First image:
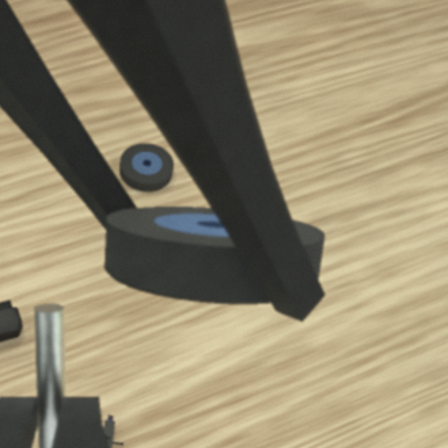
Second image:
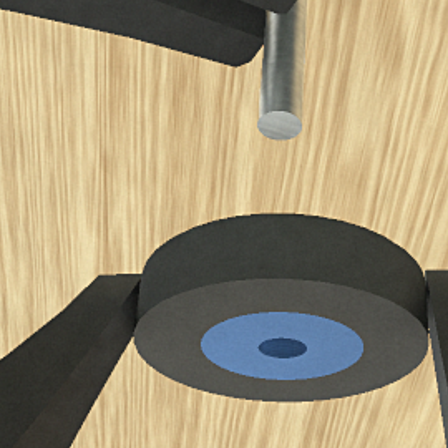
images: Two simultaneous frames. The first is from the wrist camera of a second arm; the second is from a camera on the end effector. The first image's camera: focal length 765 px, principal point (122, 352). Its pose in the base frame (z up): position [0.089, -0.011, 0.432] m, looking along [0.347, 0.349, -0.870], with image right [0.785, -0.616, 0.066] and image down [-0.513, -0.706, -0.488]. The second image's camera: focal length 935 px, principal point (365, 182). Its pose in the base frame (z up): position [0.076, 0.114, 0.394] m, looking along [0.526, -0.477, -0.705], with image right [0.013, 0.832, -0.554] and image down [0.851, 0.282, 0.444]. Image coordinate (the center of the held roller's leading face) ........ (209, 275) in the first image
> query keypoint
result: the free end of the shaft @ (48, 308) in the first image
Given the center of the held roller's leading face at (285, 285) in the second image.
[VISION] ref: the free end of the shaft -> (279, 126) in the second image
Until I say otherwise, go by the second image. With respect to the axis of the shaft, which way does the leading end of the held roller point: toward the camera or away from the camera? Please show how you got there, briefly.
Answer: Leading end at (285, 285)
10 mm back along its center line: (282, 346)
If it were straight, that would be at (282, 345)
The difference has a component of 1.8 px away from the camera
At about 3.26 px/mm, that's 1.8 / 3.26 = 0.6 mm
Its rear end leans asin(0.6 / 10) = 3° that way, so its leading end points toward the camera
Final answer: Toward

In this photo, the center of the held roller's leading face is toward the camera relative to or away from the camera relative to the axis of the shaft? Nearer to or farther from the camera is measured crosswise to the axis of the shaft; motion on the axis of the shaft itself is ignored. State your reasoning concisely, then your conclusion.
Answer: The second image: leading end at (285, 285), shaft at (279, 126)
The first image: leading end at (209, 275), shaft at (48, 308)
Let g be the gap along the axis, d the offset away from the second image's camera, and s the offset to the right in the second image
s ≈ 1.9 mm
In the second image it looks 23.7 mm out along the axis: 0.76 g + 0.65 d - 0.01 s = 23.7
In the first image it looks 31.8 mm across the axis (right is positive): 0.93 d - 0.36 s = 31.8
Solving: g = 1.3 mm, d = 34.9 mm
Final answer: Away

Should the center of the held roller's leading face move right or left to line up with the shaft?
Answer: Left
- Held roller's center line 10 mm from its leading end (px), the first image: (214, 225)
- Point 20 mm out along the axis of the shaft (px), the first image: (46, 194)
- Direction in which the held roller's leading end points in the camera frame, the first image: [-0.06, 0.94, 0.34]
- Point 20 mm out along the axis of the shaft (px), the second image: (271, 266)
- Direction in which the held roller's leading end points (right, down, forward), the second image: [-0.01, -0.83, 0.56]
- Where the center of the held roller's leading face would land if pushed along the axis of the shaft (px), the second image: (285, 277)
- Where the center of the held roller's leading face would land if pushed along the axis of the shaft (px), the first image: (209, 281)

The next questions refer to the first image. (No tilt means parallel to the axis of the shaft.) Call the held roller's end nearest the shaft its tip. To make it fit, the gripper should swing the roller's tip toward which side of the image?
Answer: Right

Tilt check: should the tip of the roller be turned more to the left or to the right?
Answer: right
